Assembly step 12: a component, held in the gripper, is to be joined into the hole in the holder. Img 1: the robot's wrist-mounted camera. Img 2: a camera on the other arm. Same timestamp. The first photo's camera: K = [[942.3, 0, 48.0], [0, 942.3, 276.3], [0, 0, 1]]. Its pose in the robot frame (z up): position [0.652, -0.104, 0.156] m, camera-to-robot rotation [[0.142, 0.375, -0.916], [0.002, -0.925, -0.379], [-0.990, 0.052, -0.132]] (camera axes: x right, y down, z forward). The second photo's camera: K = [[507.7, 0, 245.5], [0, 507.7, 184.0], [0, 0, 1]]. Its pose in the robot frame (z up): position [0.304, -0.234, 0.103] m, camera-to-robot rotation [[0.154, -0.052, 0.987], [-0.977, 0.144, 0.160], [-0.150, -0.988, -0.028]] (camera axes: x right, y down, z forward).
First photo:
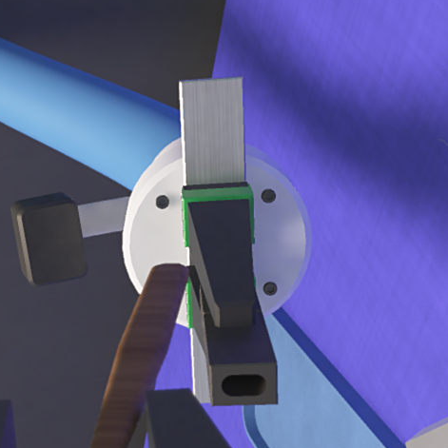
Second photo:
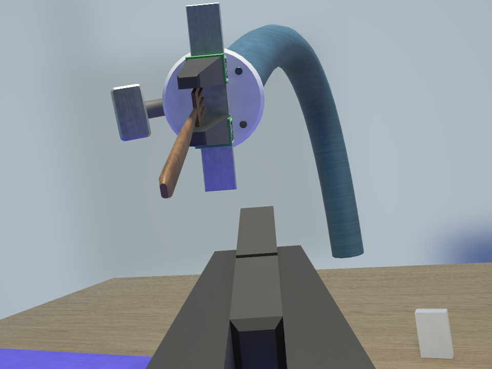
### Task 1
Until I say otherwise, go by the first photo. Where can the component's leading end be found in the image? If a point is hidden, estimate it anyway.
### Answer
(171, 267)
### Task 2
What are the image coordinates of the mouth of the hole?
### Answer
(243, 385)
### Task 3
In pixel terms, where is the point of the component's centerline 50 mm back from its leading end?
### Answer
(143, 348)
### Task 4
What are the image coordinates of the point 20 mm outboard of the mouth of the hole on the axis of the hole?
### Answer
(251, 423)
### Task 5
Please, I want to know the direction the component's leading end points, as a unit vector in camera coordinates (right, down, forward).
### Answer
[0.22, -0.29, 0.93]
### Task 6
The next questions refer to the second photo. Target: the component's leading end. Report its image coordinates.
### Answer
(163, 191)
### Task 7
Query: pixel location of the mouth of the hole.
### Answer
(258, 229)
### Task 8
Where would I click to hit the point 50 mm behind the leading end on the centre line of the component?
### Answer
(183, 142)
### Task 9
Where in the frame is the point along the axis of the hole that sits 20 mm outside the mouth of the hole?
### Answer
(258, 208)
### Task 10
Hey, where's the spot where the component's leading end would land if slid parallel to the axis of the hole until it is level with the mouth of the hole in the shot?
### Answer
(163, 191)
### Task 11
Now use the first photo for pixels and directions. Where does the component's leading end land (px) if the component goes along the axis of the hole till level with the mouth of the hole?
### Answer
(171, 267)
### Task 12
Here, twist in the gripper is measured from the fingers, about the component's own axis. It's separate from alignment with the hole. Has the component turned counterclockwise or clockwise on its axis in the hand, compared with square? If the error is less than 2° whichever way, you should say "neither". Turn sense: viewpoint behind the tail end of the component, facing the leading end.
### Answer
neither
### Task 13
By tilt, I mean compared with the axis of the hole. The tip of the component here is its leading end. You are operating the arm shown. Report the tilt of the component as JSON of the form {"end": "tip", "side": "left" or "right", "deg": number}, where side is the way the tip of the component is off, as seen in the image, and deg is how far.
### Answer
{"end": "tip", "side": "right", "deg": 6}
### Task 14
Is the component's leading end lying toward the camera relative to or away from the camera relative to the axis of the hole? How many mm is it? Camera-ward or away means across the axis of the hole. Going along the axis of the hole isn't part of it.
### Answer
toward, 30 mm
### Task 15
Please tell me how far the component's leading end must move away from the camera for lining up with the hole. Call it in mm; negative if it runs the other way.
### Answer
30
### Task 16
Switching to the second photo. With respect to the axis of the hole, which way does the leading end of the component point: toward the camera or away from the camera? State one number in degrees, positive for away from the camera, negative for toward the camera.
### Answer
6
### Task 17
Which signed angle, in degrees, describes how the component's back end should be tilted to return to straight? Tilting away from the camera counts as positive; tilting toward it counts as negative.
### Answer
+6°
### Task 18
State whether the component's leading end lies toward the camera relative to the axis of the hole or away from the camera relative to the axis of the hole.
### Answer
toward
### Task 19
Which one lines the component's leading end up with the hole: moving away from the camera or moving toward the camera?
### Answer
away
